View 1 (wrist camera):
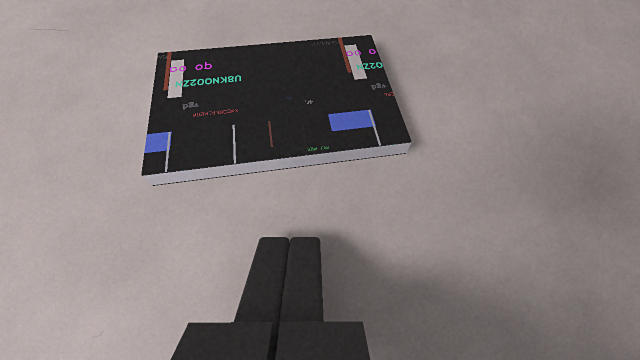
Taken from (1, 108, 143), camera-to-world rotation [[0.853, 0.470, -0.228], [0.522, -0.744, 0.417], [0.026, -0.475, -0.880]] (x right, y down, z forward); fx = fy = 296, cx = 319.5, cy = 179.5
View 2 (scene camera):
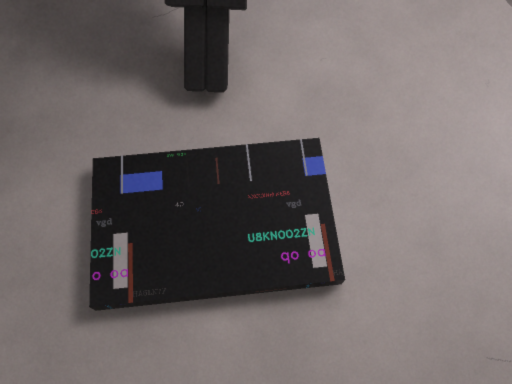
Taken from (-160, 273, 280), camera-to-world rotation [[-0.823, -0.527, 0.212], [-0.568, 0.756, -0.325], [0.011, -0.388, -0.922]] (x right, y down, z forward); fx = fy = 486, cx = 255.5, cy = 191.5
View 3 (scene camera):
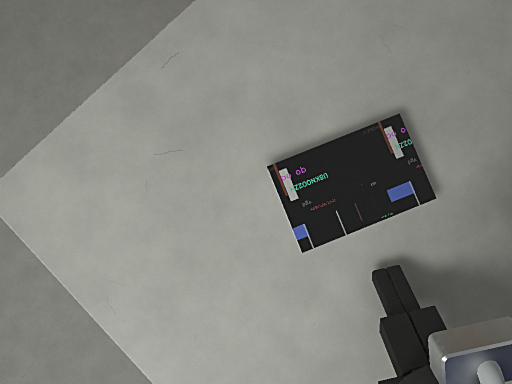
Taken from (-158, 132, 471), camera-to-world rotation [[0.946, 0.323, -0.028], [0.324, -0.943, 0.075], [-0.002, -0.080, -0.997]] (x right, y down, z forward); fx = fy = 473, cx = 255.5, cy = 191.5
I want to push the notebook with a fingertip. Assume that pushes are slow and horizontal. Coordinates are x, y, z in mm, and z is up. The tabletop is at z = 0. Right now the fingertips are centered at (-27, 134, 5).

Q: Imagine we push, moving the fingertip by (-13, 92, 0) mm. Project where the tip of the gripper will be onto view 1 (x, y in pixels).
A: (358, 111)

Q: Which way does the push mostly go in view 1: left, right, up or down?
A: up

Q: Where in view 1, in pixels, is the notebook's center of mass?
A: (275, 100)

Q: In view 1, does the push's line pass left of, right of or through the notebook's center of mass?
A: Right of it

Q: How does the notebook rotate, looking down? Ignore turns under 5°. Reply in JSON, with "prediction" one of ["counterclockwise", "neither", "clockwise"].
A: {"prediction": "counterclockwise"}

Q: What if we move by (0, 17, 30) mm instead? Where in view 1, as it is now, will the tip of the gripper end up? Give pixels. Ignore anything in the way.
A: (309, 194)
